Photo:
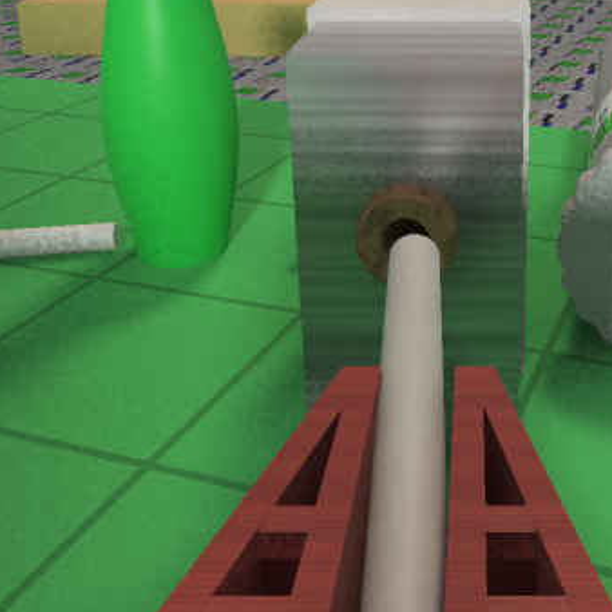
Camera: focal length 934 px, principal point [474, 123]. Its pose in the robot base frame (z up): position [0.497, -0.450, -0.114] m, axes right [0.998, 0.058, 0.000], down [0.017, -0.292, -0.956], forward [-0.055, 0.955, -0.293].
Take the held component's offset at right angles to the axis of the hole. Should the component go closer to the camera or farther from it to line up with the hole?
Farther
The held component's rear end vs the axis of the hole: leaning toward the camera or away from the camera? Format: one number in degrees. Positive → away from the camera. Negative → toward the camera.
0.6
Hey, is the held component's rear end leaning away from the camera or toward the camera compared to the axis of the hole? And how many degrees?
away, 0.6 degrees
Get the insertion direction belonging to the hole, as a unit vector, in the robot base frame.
[-0.04, 1.00, 0.00]
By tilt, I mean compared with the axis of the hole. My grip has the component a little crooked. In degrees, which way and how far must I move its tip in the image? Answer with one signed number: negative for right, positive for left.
-4.3°
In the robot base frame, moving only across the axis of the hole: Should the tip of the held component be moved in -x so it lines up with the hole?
yes
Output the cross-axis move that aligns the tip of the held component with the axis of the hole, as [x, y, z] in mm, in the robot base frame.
[-1.8, -0.1, -2.1]
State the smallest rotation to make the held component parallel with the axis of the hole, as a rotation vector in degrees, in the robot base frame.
[-2, 0, -4]
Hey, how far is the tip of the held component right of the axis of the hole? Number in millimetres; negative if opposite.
1.3
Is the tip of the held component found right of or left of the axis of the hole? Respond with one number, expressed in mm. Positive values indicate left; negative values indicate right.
-1.3
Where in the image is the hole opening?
[405, 243]
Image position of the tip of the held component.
[414, 257]
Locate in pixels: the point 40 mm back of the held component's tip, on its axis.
[407, 527]
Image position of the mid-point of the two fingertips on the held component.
[418, 401]
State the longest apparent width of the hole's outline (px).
49 px
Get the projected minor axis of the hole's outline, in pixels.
44 px
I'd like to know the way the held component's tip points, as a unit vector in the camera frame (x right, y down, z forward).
[-0.05, -0.32, 0.95]
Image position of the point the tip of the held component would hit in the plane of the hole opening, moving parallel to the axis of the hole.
[420, 226]
